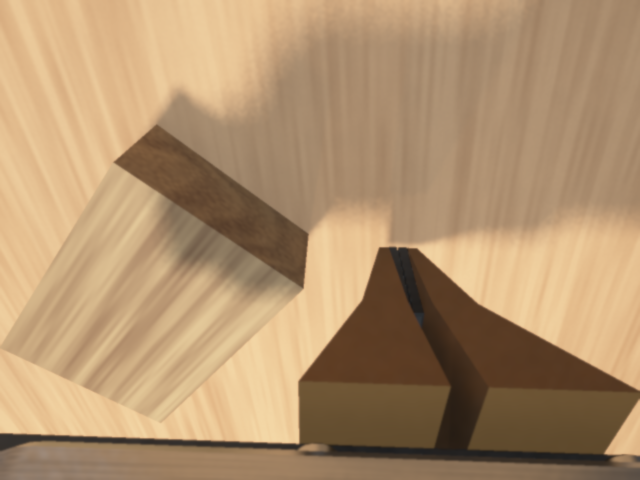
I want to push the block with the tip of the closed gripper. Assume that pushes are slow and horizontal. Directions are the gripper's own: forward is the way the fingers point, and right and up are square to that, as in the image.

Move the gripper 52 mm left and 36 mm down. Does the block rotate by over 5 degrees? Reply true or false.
true

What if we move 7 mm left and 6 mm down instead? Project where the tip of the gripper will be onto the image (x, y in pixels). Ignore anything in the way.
(363, 283)

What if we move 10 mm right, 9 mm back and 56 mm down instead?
(410, 439)
